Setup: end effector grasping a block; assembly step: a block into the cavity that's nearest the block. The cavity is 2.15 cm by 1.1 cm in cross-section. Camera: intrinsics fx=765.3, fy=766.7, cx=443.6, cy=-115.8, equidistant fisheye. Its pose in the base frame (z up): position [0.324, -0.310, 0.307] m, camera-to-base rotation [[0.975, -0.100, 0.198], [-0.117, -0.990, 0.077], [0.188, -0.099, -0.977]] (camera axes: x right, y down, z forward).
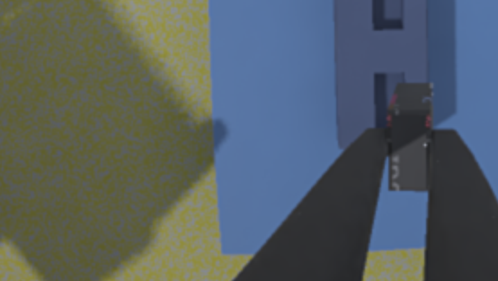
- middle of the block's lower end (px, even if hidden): [415, 116]
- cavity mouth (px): [389, 102]
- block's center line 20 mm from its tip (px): [412, 132]
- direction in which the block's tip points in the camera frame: [0.00, 0.09, 1.00]
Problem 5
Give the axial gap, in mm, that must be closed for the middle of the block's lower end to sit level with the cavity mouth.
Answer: Can't tell exactly from nearly end-on: about 37 to 65 mm. A side view would help.
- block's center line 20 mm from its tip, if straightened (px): [426, 131]
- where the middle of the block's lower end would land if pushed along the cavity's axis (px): [395, 91]
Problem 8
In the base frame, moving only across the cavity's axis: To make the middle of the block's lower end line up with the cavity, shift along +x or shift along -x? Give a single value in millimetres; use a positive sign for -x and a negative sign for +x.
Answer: 2.6
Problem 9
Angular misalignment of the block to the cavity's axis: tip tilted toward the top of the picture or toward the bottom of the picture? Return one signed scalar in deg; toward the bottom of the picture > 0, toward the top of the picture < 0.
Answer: -0.6
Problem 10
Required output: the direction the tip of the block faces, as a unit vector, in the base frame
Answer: [0.19, -0.01, -0.98]
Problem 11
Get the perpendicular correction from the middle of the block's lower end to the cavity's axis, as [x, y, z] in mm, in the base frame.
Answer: [-2.6, -3.7, 0.0]
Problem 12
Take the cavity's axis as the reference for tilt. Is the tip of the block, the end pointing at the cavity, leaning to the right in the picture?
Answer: Yes
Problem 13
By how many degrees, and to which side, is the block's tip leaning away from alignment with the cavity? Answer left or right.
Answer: 10.8 degrees, right
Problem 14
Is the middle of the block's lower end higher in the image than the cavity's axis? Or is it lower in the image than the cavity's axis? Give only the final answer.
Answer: higher
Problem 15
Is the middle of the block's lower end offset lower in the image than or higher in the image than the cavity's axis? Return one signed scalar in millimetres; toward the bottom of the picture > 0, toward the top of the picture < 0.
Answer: -4.0
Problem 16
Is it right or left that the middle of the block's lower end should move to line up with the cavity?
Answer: left
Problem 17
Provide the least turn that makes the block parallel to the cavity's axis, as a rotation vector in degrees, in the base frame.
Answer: [1, 11, 0]
